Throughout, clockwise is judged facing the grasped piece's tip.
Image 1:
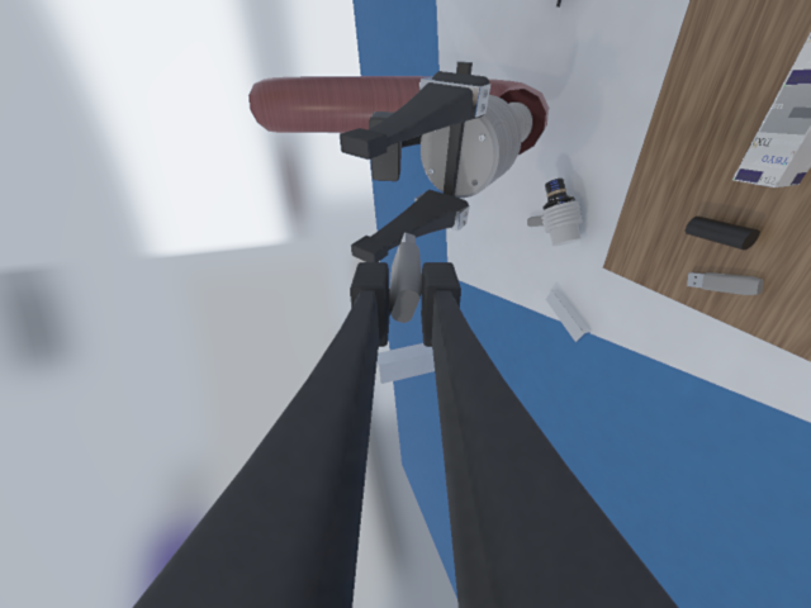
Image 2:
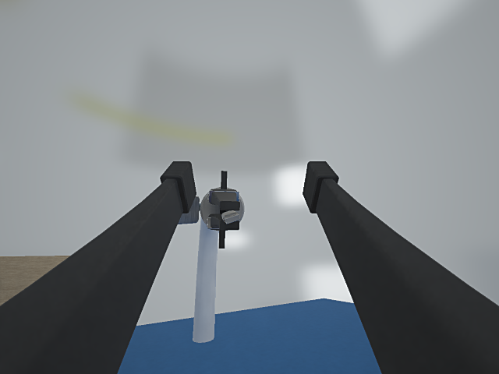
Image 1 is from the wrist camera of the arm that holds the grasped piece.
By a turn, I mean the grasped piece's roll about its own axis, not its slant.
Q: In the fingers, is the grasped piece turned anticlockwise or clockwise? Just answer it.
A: anticlockwise
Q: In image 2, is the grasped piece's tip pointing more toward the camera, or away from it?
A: toward
